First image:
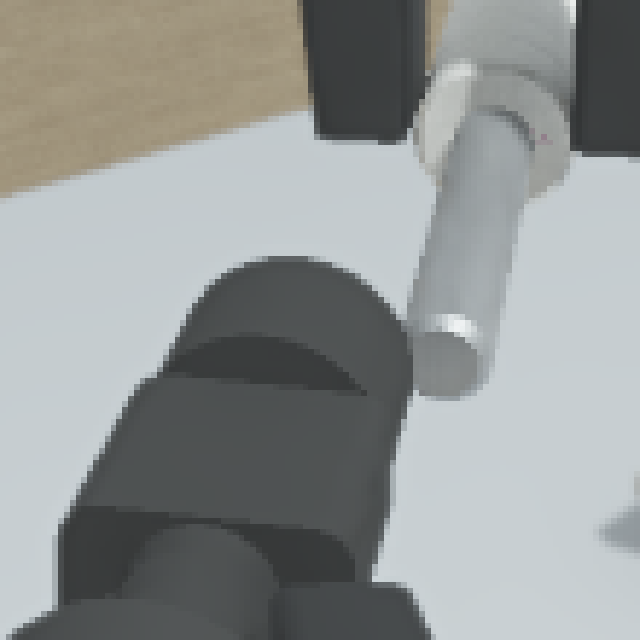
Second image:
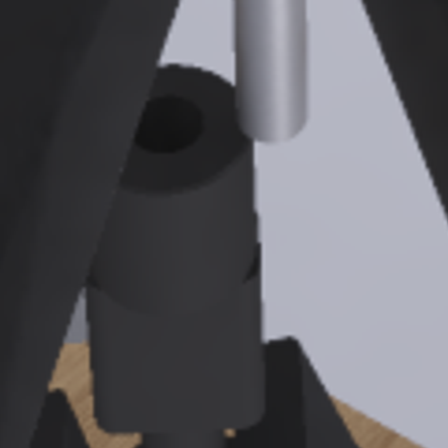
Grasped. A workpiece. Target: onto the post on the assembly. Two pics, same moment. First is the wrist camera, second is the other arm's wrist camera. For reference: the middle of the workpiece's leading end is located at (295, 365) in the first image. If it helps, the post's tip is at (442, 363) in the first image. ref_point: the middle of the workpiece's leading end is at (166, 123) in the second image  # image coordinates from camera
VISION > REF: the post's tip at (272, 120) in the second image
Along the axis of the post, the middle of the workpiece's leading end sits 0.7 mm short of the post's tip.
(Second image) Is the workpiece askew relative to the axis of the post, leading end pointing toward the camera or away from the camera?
Away
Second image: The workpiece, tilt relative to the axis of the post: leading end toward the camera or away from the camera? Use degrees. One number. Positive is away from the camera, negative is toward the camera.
+4
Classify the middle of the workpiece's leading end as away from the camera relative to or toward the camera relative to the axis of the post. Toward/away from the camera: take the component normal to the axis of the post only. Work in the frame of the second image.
Away
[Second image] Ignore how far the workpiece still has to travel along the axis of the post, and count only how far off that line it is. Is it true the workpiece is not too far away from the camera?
No
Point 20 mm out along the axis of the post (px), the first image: (404, 528)
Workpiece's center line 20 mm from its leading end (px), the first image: (239, 505)
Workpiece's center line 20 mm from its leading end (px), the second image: (175, 299)
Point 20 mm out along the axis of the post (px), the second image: (275, 282)
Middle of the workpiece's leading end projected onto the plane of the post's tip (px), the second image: (165, 118)
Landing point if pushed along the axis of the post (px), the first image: (297, 360)
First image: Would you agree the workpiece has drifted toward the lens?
No
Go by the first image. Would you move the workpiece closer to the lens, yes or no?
Yes
